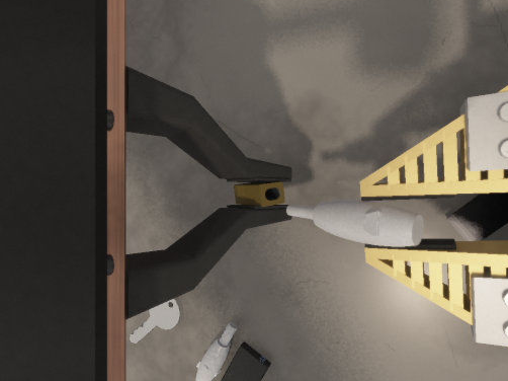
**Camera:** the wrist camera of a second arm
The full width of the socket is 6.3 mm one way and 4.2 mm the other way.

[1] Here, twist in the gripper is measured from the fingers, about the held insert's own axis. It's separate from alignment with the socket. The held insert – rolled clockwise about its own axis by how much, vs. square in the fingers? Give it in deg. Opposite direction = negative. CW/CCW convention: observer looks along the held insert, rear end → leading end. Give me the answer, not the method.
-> 16

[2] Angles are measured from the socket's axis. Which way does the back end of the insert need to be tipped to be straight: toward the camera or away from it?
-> The back end needs to be tipped toward the camera.

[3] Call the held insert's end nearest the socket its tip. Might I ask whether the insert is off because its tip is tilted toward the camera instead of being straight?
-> Yes

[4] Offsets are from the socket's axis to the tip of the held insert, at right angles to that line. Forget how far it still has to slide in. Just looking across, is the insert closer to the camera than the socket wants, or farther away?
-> farther away

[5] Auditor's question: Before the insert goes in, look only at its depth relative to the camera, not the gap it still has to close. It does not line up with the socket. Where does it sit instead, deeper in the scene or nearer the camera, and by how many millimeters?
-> Deeper in the scene, 1.1 mm

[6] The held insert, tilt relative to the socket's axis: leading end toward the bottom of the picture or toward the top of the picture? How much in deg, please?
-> Up, 2°

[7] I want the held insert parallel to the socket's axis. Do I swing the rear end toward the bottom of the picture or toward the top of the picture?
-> Up

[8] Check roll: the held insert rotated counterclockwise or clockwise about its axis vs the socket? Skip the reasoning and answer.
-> Clockwise

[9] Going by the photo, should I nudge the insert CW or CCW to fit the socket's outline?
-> Nudge it 16° CCW.

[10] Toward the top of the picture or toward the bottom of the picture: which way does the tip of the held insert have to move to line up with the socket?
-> Up

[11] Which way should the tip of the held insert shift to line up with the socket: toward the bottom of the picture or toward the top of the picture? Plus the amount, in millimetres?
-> Up, 5.3 mm

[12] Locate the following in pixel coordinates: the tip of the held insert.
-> (292, 210)

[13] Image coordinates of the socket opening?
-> (272, 194)

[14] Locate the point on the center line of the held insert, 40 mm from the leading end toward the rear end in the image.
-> (397, 226)

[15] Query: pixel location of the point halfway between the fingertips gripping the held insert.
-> (365, 220)

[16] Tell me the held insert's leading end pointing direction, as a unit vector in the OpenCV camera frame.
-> [-0.77, -0.08, 0.63]

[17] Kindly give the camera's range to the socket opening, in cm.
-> 11.5 cm

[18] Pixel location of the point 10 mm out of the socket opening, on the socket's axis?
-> (286, 194)

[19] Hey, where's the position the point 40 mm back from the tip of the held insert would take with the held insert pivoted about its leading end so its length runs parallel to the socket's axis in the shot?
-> (382, 220)

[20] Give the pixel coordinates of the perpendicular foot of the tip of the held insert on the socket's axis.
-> (290, 194)

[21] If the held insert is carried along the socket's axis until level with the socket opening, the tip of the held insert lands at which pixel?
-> (274, 208)
